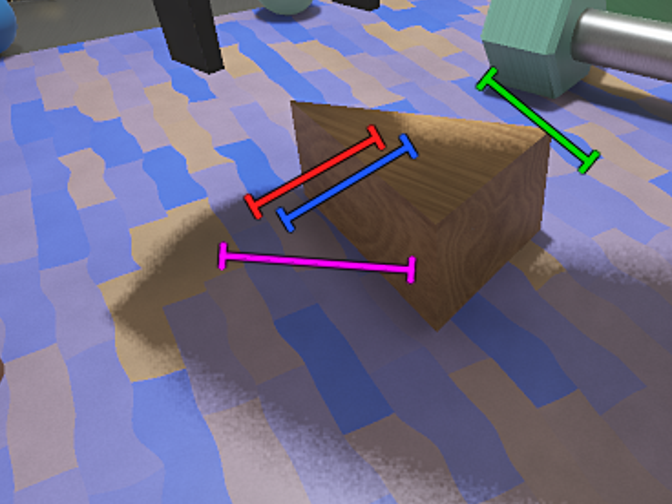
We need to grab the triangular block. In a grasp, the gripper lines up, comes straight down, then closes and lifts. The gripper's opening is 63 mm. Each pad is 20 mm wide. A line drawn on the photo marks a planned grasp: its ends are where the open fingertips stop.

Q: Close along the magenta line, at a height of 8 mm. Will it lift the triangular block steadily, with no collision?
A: No.
